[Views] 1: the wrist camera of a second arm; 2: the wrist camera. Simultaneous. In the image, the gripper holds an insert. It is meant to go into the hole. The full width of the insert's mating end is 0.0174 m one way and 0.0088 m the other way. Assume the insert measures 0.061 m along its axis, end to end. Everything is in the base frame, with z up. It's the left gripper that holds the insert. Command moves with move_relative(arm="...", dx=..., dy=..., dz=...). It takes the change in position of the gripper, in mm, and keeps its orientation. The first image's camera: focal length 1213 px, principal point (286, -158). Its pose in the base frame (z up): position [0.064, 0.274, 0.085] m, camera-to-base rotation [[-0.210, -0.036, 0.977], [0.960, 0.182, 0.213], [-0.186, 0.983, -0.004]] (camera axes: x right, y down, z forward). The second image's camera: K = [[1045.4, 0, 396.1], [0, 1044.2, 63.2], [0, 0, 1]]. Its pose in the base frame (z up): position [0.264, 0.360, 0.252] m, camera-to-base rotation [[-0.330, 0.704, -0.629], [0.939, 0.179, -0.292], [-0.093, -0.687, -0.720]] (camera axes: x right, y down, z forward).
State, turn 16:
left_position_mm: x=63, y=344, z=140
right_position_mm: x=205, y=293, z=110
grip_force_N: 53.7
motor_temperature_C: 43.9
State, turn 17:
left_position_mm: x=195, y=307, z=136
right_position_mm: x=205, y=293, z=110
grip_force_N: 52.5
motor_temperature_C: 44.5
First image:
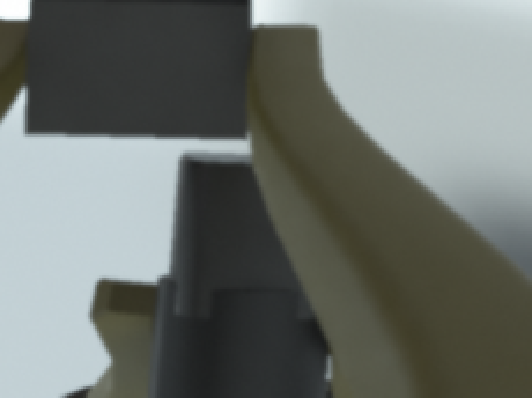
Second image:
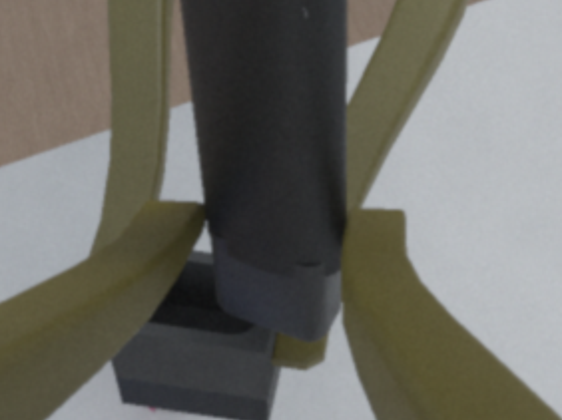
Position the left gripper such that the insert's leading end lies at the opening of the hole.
move_relative(arm="left", dx=1, dy=-14, dz=-2)
